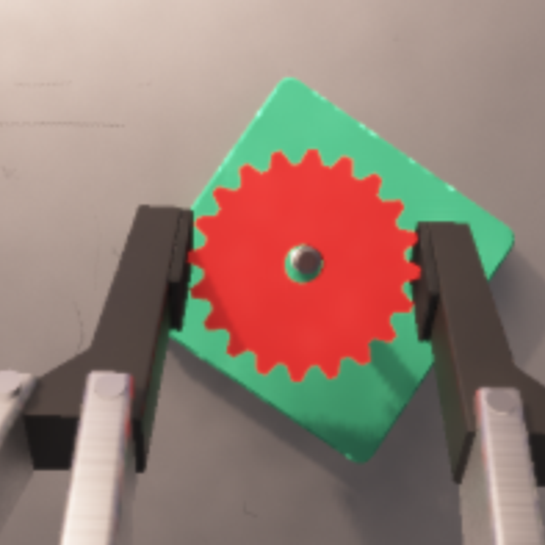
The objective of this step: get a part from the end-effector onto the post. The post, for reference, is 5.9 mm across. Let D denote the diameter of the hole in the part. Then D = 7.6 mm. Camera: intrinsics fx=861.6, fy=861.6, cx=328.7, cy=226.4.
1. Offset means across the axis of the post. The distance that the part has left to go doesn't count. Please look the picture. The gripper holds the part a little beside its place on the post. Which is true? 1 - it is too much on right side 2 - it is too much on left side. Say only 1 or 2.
2
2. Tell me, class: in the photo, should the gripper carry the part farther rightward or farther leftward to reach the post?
It should carry it farther rightward.
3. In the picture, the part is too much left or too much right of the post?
Too much left
